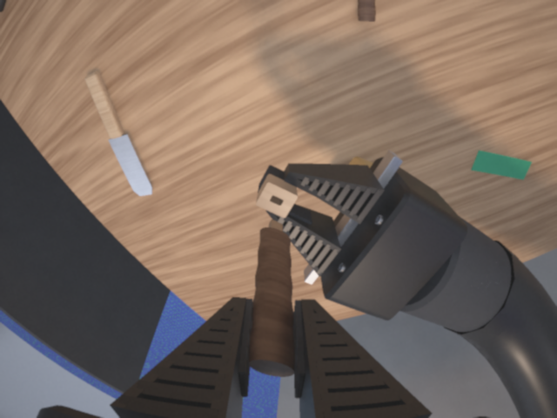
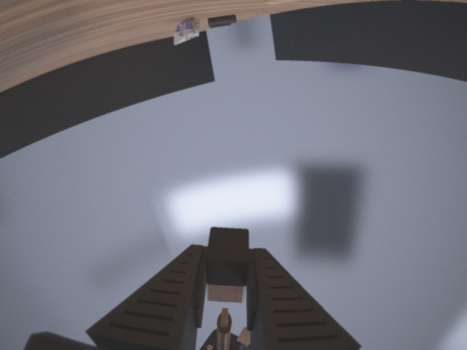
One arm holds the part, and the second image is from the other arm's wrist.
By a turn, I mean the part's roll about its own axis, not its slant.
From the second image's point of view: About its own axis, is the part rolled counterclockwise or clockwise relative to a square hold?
Counterclockwise
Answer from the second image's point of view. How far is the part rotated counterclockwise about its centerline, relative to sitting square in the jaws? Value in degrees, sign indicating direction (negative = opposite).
26
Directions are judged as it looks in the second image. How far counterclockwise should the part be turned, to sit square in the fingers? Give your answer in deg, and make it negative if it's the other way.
-26
